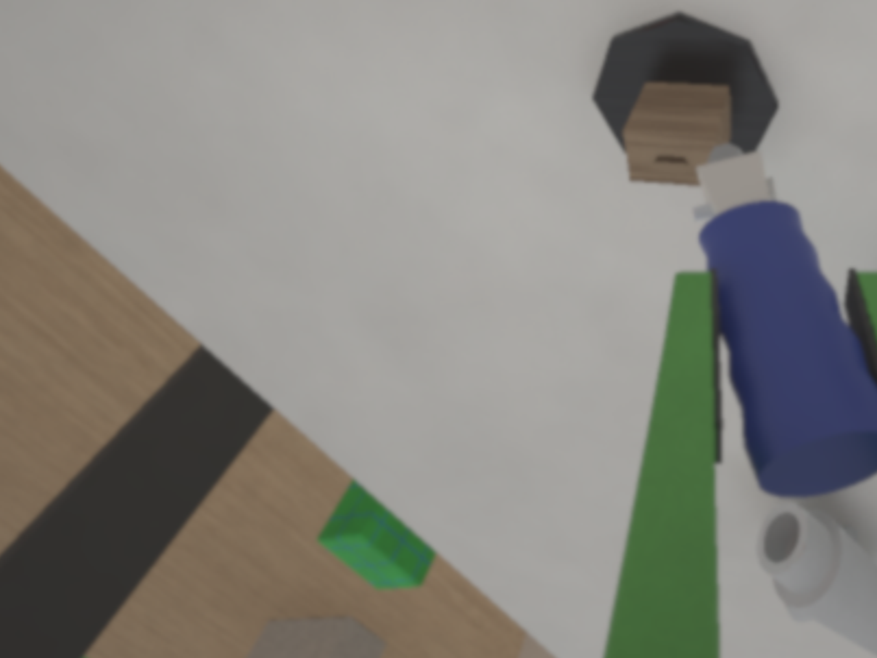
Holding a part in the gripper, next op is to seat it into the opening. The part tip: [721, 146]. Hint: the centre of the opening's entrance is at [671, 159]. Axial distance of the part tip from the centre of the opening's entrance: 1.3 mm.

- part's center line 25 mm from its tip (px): [749, 227]
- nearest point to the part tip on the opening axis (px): [669, 163]
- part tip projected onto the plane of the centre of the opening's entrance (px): [722, 142]
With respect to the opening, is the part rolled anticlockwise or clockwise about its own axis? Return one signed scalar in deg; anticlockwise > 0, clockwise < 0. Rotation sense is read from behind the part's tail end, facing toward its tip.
+9
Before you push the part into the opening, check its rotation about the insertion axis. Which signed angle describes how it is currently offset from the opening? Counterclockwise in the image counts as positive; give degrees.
+9°
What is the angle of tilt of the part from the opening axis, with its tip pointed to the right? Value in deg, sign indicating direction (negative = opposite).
-16
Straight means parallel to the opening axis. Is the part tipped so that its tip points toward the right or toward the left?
Its tip points toward the left.
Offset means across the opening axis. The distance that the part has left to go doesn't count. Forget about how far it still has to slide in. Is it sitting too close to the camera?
Yes
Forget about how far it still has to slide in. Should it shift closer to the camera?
No
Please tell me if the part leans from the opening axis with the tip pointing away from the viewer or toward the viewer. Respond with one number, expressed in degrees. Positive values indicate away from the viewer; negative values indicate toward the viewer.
+10
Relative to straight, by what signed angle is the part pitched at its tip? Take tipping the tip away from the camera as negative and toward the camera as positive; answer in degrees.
-10°
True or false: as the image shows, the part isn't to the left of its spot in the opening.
True
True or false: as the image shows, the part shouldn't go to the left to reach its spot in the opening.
False
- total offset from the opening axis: 1.1 cm
